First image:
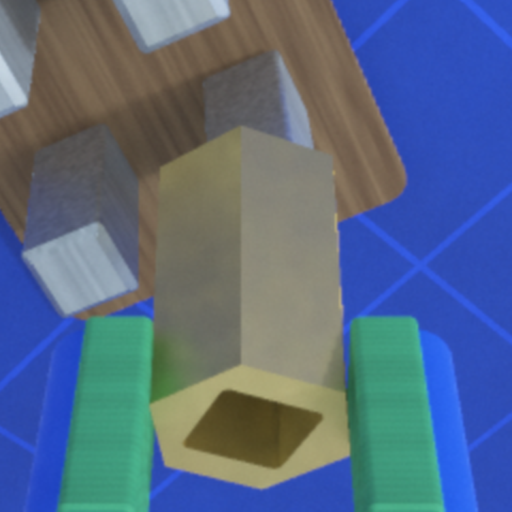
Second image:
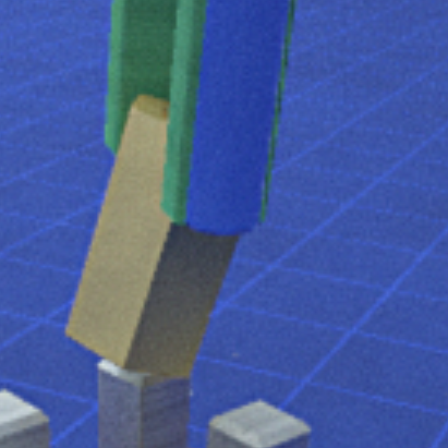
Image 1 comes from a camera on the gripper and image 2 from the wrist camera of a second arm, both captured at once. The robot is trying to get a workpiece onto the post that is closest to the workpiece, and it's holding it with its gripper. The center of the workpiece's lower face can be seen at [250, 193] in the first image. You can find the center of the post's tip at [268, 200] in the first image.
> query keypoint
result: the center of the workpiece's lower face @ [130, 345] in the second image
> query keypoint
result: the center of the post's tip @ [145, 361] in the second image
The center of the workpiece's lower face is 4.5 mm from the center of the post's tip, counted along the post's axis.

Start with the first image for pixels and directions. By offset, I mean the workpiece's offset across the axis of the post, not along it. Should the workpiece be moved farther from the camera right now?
Yes
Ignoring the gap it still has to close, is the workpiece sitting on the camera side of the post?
Yes
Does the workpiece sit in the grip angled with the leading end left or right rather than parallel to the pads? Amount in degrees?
0°
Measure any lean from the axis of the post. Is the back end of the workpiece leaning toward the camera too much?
No
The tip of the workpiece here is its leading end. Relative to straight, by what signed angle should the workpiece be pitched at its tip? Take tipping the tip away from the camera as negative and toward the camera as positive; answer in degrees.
-15°
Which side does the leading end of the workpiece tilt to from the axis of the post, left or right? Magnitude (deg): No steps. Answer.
right, 5°
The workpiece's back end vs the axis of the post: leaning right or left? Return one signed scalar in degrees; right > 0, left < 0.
-5
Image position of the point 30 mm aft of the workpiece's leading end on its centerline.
[251, 374]
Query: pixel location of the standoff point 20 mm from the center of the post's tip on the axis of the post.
[279, 281]
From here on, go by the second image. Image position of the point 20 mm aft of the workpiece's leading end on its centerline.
[166, 235]
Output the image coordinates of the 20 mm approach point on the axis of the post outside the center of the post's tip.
[149, 251]
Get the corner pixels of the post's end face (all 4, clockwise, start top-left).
[104, 358], [148, 345], [186, 363], [142, 378]
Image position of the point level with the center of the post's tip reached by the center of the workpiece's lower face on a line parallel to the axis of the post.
[130, 369]
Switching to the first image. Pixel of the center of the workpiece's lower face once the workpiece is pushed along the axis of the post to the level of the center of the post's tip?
[248, 177]
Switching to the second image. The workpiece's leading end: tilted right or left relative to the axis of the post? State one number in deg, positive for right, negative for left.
-16
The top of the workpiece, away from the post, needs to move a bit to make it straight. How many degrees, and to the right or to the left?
16° to the left
